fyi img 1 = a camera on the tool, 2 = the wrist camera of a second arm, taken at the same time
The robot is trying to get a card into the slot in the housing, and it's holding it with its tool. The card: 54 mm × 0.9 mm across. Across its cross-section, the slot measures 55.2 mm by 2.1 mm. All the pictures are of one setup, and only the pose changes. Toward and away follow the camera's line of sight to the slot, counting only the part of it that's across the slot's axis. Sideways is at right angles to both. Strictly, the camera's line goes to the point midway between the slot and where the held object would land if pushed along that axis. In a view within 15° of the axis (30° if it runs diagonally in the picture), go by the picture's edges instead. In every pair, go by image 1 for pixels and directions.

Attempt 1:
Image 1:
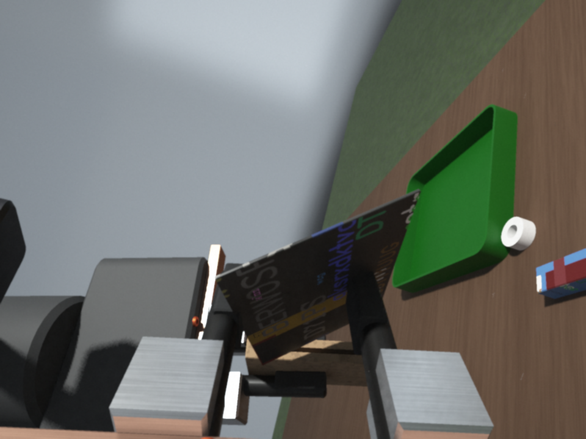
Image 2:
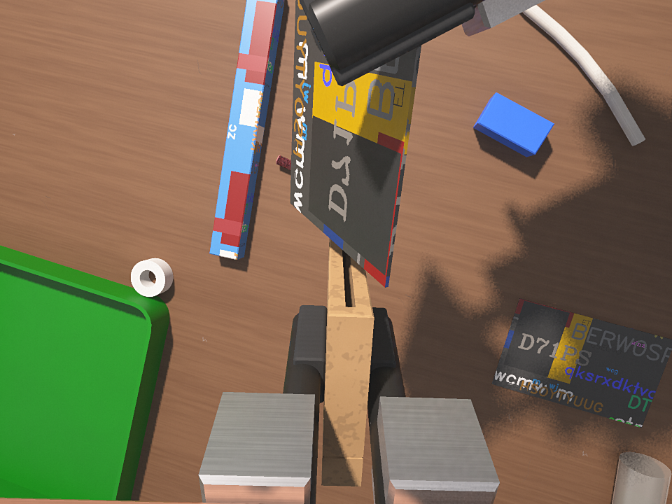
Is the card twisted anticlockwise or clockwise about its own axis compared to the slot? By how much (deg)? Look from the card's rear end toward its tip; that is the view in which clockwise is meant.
27° anticlockwise
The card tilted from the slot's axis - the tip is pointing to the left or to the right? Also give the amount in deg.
5° right
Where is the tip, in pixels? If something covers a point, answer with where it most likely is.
(321, 336)
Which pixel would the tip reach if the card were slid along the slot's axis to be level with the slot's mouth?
(320, 340)

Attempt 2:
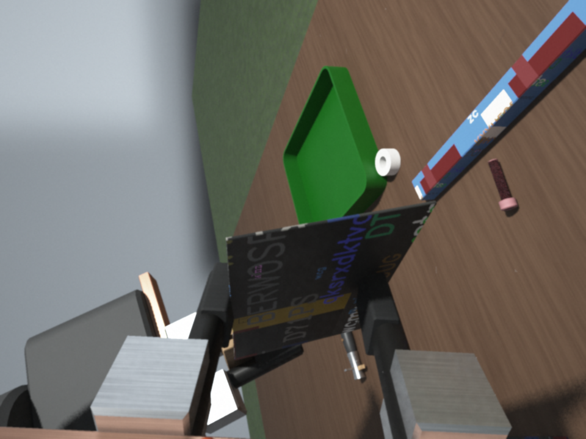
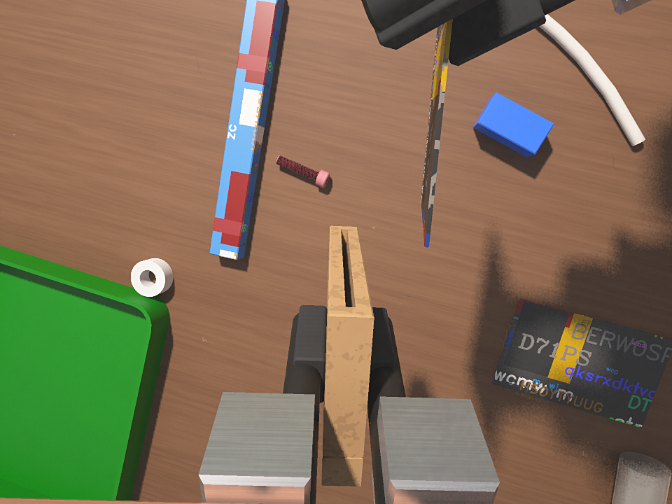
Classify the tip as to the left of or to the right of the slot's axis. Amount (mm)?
8 mm right
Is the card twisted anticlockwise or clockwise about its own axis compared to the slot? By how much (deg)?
10° clockwise
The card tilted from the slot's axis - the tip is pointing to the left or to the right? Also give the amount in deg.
3° left
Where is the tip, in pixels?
(299, 343)
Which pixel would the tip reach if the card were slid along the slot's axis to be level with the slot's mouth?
(297, 352)

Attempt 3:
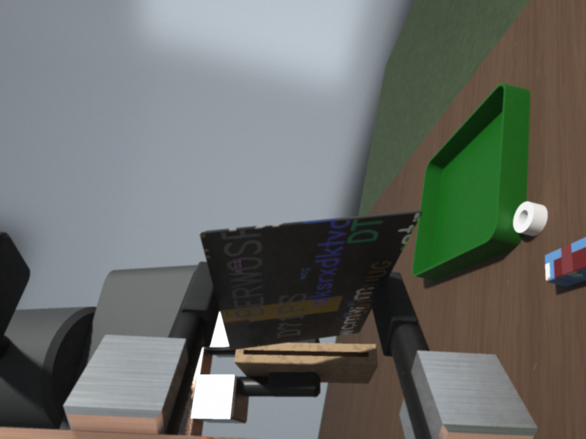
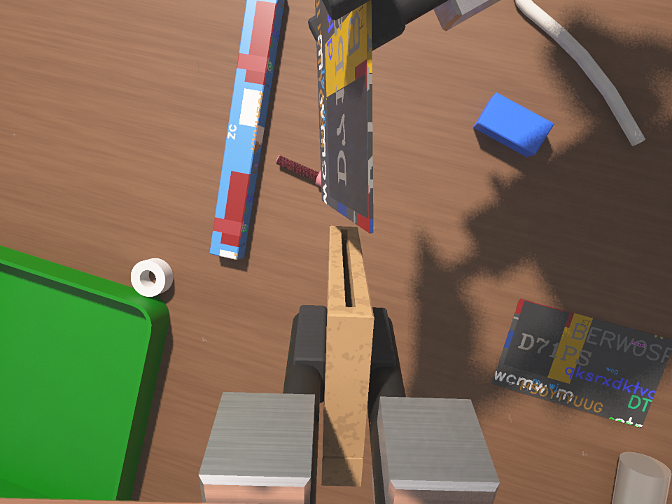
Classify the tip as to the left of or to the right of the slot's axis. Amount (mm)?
3 mm left
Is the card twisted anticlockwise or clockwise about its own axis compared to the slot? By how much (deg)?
11° anticlockwise
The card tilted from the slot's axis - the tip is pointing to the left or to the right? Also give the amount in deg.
7° left
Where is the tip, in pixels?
(295, 340)
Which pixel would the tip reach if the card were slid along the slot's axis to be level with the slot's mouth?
(297, 348)

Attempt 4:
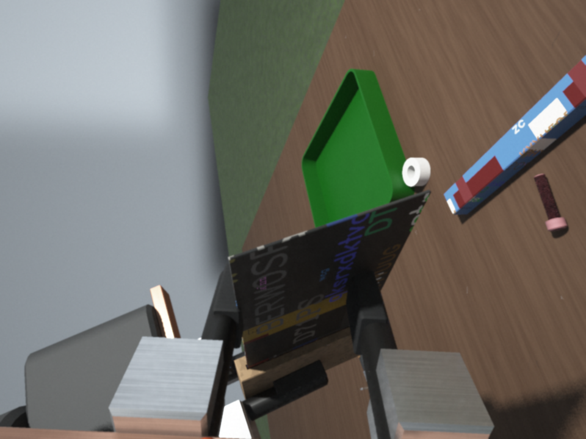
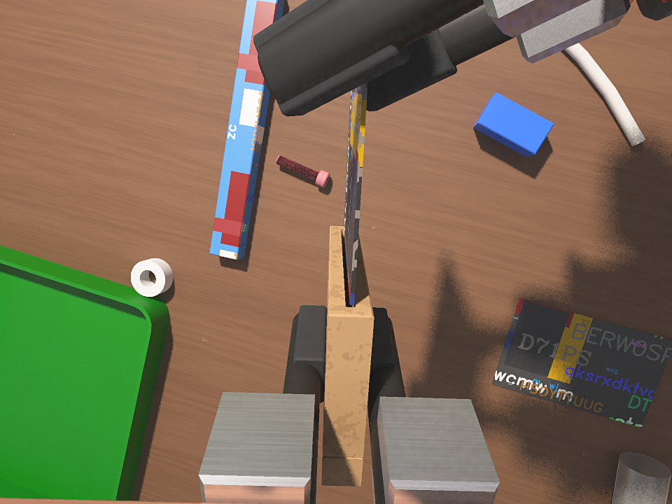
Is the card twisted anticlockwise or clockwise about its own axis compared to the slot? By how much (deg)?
0°
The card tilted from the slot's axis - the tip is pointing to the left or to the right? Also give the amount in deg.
0°
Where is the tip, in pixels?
(309, 341)
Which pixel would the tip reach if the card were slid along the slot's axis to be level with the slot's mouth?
(309, 342)

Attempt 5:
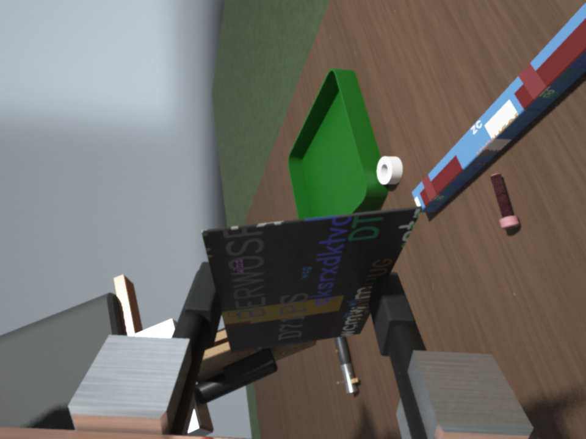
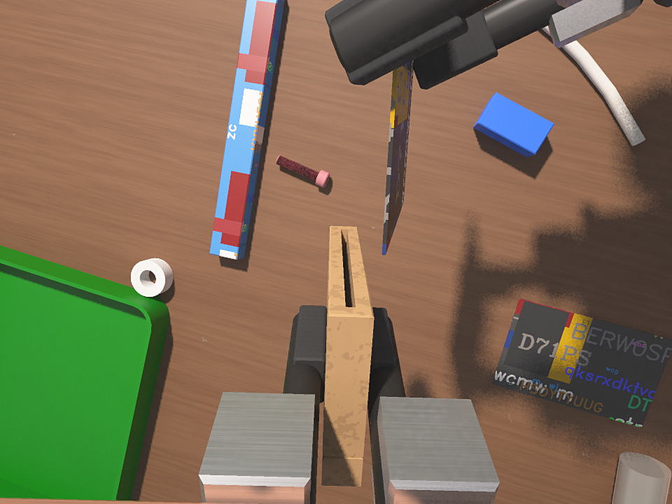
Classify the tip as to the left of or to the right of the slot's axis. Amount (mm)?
18 mm right
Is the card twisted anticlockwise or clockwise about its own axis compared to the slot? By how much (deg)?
13° clockwise
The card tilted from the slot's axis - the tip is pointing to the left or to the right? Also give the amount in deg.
0°
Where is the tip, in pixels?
(297, 342)
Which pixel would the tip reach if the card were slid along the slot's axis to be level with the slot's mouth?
(296, 347)

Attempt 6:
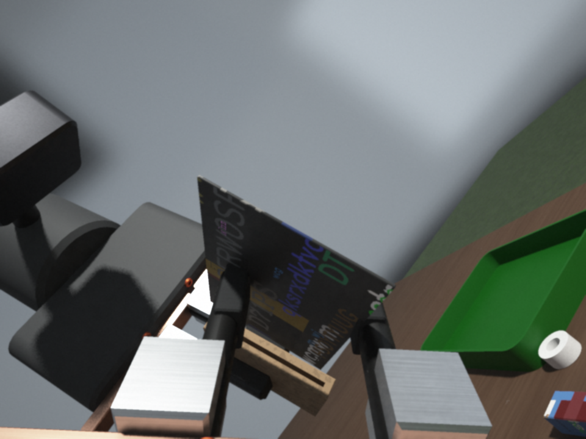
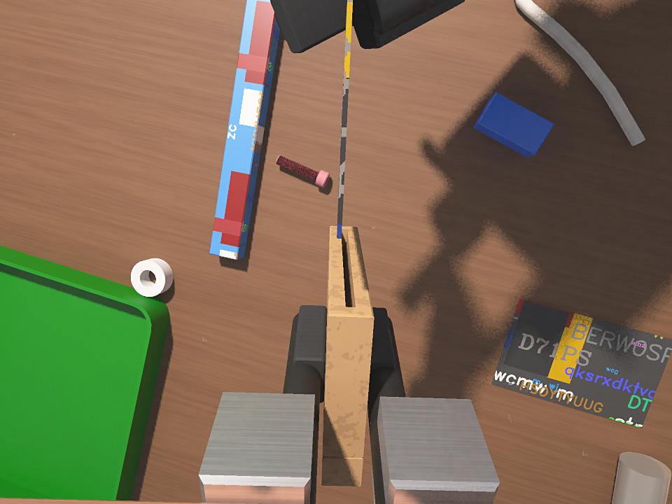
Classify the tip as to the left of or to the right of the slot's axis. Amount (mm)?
2 mm left
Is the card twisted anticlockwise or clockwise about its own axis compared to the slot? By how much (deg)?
1° clockwise
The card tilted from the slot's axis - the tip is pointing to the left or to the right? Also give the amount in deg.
4° left
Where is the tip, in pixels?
(264, 334)
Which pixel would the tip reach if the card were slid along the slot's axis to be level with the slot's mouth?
(264, 344)
